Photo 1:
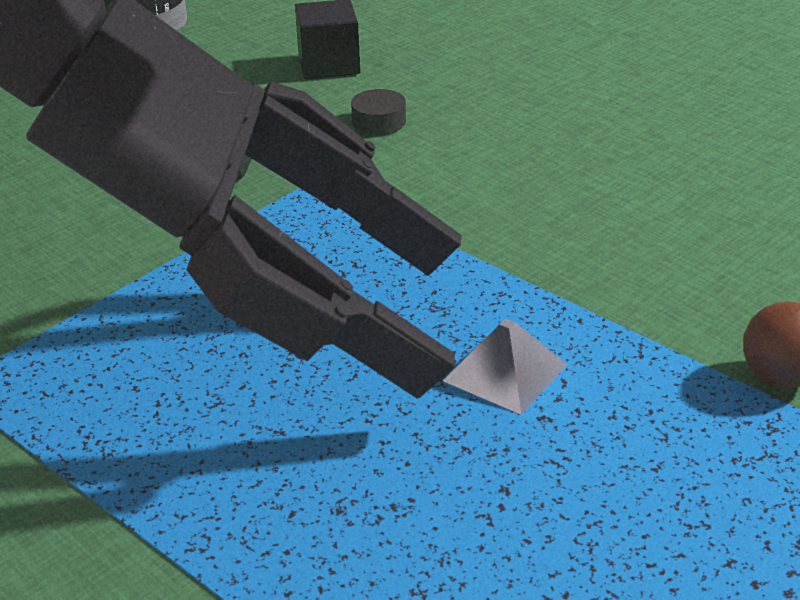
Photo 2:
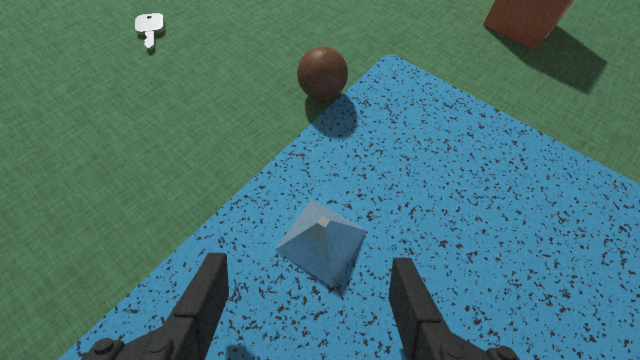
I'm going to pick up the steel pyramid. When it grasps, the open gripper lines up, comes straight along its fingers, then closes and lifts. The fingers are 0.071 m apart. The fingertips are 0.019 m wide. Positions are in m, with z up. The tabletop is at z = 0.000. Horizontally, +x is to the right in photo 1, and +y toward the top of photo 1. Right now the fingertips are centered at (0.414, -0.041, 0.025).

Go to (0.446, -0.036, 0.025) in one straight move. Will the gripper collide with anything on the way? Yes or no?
No
